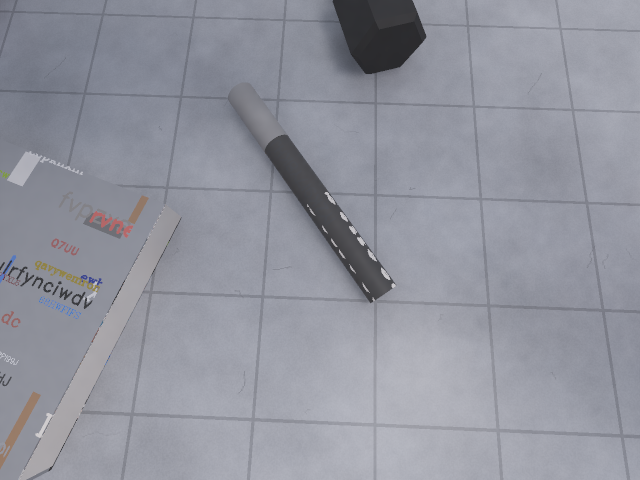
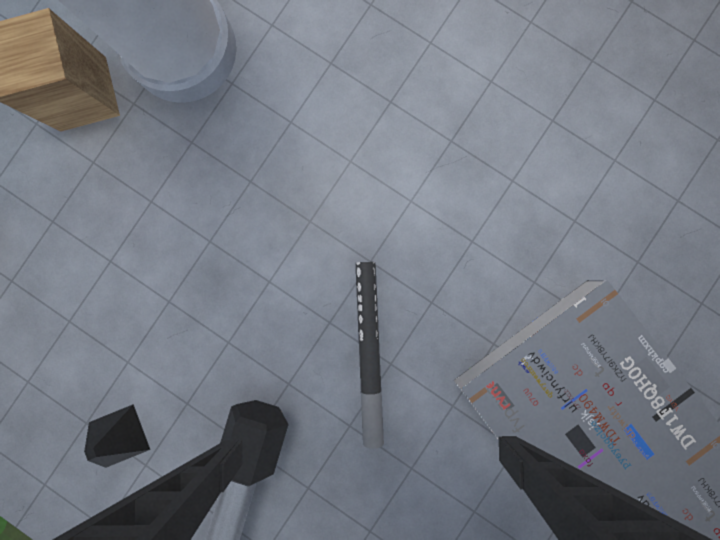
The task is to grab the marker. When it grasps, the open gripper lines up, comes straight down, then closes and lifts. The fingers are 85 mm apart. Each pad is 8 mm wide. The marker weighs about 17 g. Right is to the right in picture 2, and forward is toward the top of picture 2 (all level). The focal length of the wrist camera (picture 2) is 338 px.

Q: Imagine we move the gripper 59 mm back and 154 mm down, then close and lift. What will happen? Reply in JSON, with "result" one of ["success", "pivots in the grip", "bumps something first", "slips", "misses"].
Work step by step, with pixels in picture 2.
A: Open fingertips: (313, 428) and (422, 426)
Their height above the table: 5 mm
Way in: clear.
The fingers overlap it by 12 mm from their tips.
Width at the pads: 15 mm
Once gripped, the pads press on it head-on.
Weight: about 17 g
Center of mass: (369, 352), 59 mm horizontally from the middle of where it's gripped
The pads can hold that.
Answer: {"result": "success"}
